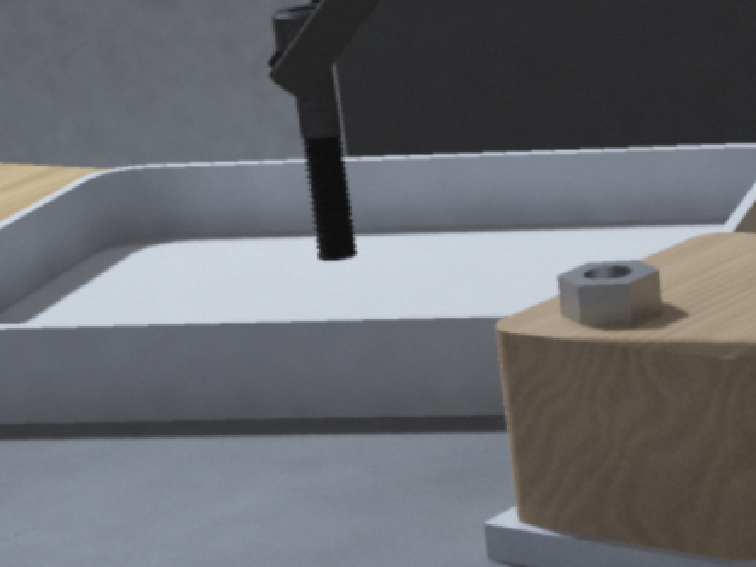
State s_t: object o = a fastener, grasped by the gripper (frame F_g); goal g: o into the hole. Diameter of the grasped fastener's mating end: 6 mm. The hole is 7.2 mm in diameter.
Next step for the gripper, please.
Move the fastener 0.0383 m right and 0.0141 m towards the camera. Then slide it straight in.
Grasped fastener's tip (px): (337, 256)
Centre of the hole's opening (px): (608, 272)
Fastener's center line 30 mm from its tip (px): (310, 53)
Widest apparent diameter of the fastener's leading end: 40 px
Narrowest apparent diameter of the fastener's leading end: 9 px
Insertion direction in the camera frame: [0.07, 0.95, 0.31]
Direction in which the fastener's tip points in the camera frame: [0.07, 0.95, 0.31]
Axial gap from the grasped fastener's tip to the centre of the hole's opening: 0.0030 m
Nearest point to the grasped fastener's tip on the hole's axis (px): (606, 252)
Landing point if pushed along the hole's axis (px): (340, 276)
